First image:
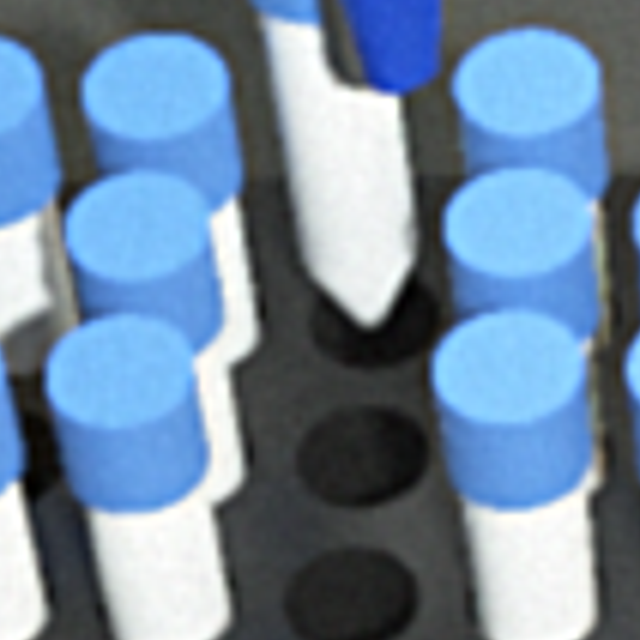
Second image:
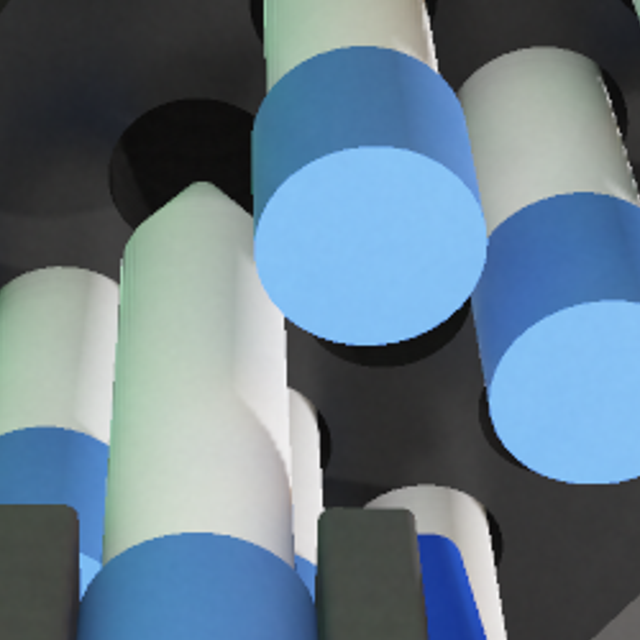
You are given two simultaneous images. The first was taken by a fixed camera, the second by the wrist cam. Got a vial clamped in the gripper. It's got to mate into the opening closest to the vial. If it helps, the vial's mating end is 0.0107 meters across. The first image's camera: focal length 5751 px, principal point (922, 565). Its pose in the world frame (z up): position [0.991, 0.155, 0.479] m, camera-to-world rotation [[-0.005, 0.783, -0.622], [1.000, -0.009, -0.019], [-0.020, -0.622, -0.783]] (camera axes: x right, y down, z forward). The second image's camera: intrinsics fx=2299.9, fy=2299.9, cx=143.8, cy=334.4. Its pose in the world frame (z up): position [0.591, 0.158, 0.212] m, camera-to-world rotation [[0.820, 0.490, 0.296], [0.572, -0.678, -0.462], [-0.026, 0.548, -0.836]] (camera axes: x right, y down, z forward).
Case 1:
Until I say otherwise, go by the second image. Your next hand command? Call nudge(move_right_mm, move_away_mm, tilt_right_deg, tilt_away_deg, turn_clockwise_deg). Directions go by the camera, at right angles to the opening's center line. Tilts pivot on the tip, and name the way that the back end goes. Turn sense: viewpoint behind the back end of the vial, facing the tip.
nudge(-0.4, -0.6, 0, 0, 0)
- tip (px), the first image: (369, 312)
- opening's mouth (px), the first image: (375, 319)
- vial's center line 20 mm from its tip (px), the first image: (347, 168)
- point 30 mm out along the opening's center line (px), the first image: (343, 101)
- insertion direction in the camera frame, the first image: [0.02, 0.62, 0.78]
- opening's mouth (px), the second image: (197, 177)
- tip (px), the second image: (202, 198)
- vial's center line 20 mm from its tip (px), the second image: (200, 359)
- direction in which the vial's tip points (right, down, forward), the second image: [0.03, -0.55, 0.83]
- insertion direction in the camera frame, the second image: [0.03, -0.55, 0.84]
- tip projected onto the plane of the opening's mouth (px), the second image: (202, 185)
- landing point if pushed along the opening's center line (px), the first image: (371, 325)
